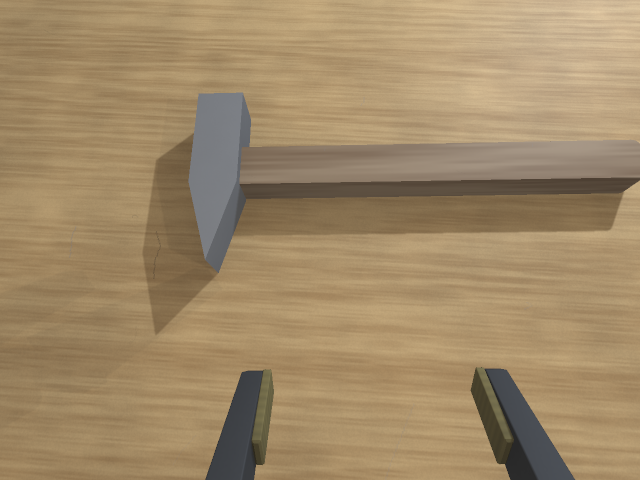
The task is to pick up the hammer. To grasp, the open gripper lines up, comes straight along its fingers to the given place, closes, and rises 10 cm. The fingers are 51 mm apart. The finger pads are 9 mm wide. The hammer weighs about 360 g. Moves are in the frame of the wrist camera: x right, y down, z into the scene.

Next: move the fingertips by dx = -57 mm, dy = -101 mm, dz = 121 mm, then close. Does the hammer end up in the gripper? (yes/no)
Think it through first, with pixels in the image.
Open fingertips: [194, 121] and [287, 119]
Their height above the table: 11 mm
Way in: clear.
The fingers overlap it by 24 mm from their tips.
Width at the pads: 23 mm
Once gripped, the pads press on it head-on.
Weight: about 360 g
Center of mass: [248, 166]
The pads can hold that.
Answer: yes

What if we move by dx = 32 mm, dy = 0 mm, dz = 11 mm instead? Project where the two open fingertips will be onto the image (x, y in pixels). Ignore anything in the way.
[391, 367] and [573, 365]
